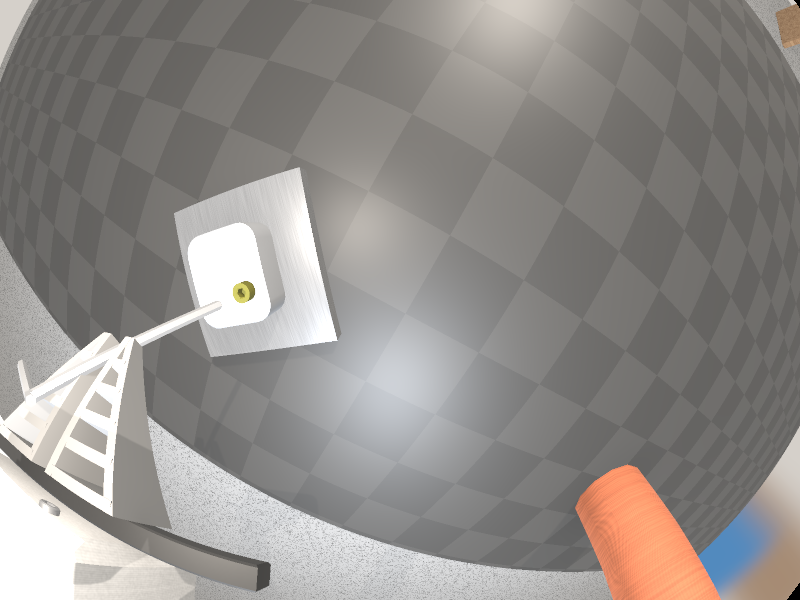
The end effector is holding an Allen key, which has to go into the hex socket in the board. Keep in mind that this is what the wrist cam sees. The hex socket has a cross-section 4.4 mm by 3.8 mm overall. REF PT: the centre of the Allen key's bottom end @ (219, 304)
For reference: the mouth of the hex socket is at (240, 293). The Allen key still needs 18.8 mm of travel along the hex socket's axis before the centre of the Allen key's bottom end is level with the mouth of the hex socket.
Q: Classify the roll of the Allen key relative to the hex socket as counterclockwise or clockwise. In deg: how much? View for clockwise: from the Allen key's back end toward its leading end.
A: Can't tell exactly from this view: somewhere between 32° clockwise and 1° counterclockwise. I'd look again from closer, or from another side.

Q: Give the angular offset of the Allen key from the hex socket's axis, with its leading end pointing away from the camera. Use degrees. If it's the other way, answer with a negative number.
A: -18
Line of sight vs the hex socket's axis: 33°
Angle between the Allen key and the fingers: 34°
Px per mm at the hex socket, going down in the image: 2.3
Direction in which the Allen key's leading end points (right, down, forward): [0.35, -0.29, 0.89]
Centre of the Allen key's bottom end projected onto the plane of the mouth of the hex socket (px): (242, 293)
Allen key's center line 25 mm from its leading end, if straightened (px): (179, 323)
